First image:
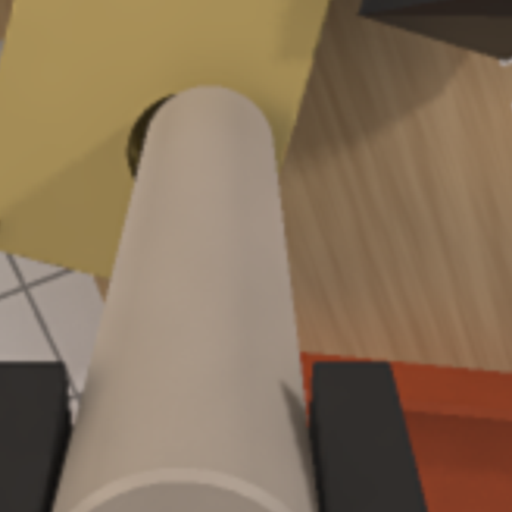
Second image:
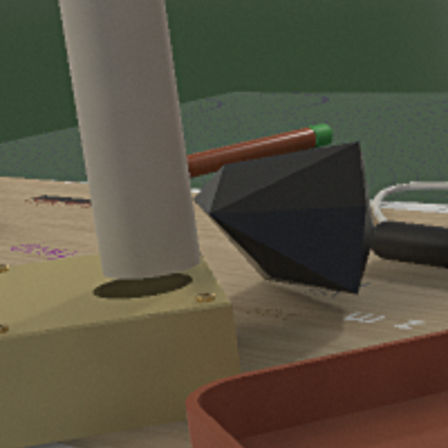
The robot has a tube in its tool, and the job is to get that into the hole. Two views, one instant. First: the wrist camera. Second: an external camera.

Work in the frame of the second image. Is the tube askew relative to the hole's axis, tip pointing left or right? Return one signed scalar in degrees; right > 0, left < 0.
0

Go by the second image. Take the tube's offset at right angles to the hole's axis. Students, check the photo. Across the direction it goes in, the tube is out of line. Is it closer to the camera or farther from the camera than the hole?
Farther

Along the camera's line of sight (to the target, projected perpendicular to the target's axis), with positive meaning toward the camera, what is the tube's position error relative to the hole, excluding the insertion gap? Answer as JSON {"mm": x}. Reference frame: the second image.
{"mm": -3.5}
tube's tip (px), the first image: (209,148)
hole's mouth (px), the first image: (190,153)
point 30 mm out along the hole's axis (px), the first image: (184,213)
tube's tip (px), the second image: (152,266)
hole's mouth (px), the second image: (143,285)
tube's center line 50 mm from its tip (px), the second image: (121,66)
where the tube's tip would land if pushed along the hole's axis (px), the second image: (154,280)
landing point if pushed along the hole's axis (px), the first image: (209,141)
